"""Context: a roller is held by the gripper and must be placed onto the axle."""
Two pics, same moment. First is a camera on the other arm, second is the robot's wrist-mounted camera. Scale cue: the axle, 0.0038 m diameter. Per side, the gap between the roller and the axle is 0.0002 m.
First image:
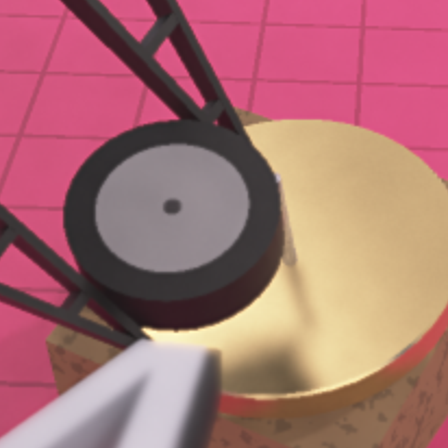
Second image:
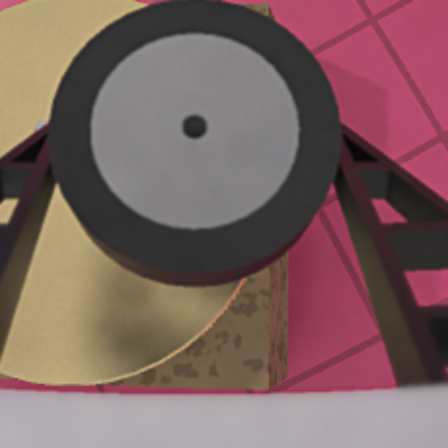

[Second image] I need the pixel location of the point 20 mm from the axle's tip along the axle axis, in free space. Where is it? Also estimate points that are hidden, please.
(9, 99)
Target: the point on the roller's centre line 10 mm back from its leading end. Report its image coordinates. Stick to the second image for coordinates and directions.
(194, 136)
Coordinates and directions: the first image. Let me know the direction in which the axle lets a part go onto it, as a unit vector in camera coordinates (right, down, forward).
[0.06, 0.56, 0.83]
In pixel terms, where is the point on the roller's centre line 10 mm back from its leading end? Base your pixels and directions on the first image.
(175, 217)
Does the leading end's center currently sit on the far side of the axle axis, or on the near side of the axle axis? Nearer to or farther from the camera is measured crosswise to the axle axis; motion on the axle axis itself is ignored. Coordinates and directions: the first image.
near side
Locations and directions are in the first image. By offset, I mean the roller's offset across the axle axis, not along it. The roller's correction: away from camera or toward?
Away from the camera.
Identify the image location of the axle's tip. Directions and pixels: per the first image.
(272, 176)
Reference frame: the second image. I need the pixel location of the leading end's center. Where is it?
(194, 156)
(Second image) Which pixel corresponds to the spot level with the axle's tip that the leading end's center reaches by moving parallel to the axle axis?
(196, 160)
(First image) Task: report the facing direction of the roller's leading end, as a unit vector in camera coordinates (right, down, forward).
[-0.02, 0.46, 0.89]
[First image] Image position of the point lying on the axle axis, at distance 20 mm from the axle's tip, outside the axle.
(259, 114)
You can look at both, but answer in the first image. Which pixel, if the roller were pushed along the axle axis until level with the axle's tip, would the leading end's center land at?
(185, 254)
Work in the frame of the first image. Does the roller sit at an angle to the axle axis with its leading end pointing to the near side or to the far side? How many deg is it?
8° to the far side
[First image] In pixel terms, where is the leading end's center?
(181, 242)
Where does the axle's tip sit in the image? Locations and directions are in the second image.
(42, 128)
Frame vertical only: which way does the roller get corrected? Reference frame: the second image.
Toward the top
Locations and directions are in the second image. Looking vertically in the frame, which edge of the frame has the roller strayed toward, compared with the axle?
The bottom edge
